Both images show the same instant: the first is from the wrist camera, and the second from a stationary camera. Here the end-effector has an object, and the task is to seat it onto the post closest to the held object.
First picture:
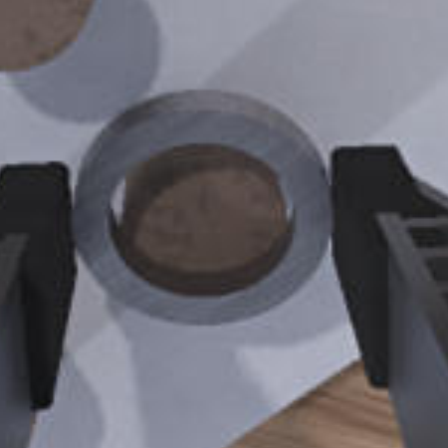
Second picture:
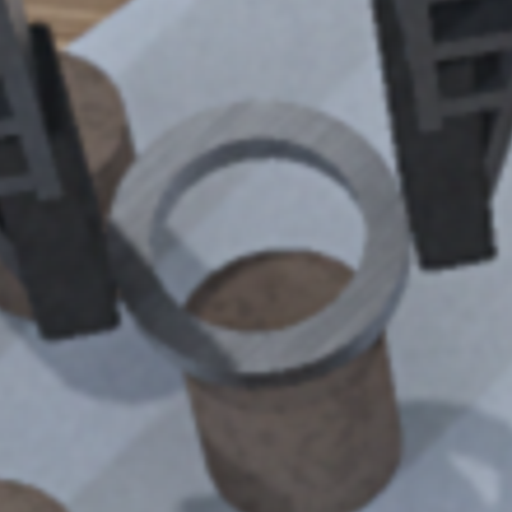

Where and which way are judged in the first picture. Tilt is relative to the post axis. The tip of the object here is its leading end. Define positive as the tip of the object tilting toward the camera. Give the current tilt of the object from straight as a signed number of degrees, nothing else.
14

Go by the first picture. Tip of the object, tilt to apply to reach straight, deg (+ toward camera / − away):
-14°

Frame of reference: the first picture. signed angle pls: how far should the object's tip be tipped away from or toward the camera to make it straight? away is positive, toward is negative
+14°

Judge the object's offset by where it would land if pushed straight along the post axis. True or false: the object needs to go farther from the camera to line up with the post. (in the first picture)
True
